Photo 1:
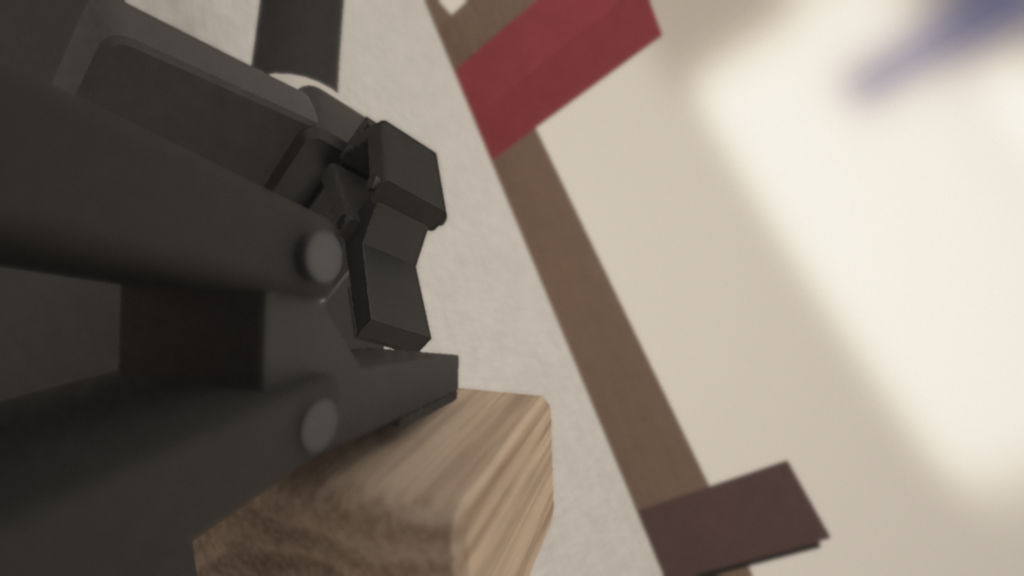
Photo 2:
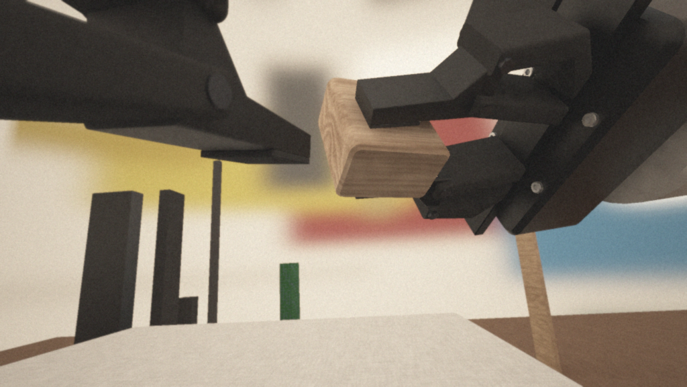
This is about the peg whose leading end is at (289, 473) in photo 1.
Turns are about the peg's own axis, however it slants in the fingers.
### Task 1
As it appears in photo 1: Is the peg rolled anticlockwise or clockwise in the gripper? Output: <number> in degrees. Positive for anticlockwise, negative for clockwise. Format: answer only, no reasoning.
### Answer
9

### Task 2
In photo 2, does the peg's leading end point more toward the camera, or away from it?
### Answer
toward

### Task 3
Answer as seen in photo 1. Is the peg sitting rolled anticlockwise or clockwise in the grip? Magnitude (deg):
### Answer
anticlockwise, 9 degrees

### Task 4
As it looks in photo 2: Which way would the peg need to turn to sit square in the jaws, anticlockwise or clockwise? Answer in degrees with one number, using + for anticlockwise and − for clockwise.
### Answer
9

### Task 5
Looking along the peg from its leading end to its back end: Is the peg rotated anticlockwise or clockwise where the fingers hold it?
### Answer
clockwise
